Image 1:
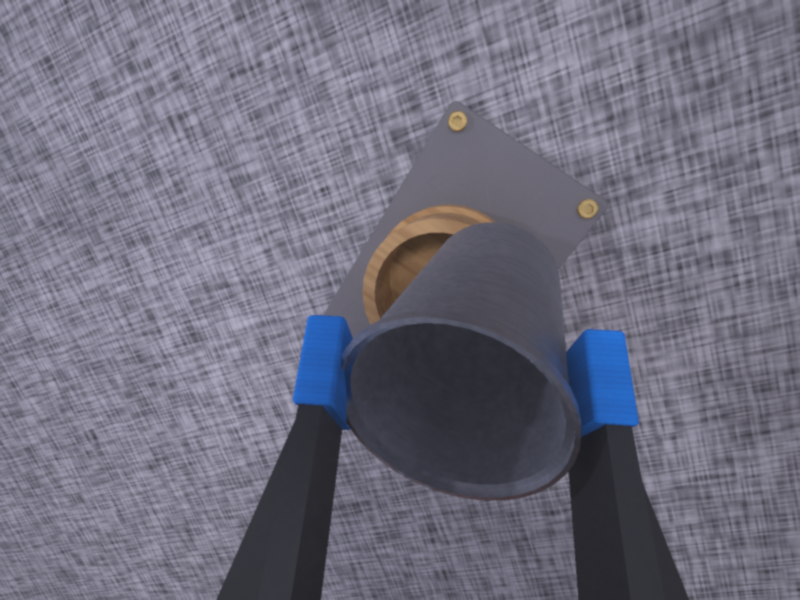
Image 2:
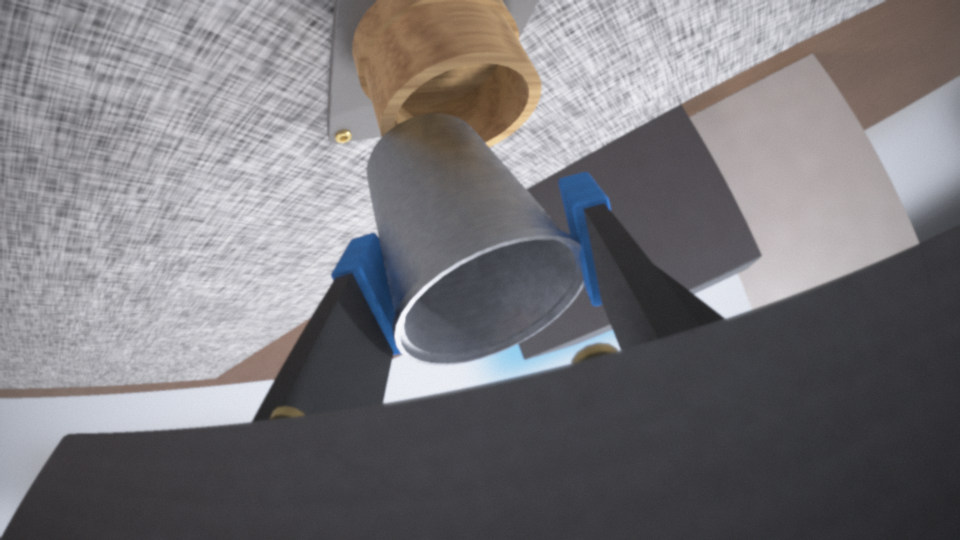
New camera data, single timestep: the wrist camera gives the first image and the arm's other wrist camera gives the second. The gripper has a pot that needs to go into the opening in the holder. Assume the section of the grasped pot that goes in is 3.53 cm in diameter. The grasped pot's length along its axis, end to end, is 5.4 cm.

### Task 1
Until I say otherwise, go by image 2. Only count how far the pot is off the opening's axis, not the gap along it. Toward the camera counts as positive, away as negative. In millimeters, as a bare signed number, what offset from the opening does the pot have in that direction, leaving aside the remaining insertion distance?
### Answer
-9

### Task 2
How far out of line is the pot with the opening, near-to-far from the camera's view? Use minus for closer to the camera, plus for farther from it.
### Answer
+9 mm

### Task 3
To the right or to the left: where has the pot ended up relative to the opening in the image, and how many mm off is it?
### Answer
To the left, 16 mm

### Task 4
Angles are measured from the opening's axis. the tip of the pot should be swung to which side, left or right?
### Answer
right

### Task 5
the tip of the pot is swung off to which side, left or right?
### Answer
left

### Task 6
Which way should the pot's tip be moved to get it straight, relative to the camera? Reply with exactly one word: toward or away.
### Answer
toward
